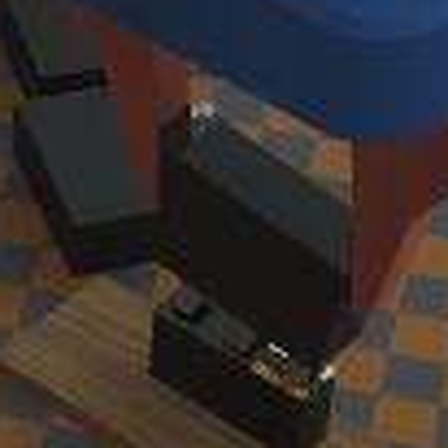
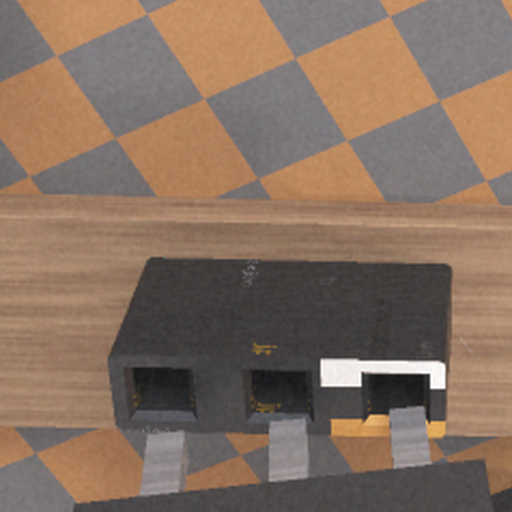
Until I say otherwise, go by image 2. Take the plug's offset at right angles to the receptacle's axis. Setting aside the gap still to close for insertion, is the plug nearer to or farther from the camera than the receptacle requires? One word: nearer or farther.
farther

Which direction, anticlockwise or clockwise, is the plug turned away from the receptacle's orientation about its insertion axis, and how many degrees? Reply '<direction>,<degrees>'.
anticlockwise,2

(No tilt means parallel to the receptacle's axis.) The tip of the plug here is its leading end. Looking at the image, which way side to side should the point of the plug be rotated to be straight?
Right

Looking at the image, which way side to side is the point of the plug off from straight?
Left

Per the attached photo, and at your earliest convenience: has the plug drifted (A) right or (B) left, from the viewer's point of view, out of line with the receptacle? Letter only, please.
A

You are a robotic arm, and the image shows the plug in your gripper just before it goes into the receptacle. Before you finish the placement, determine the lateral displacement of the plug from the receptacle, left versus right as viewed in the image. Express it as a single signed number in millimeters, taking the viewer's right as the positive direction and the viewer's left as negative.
+1.8 mm

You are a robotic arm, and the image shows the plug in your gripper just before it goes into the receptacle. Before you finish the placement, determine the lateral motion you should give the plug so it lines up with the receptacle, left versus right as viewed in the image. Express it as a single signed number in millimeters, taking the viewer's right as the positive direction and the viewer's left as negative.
-1.8 mm
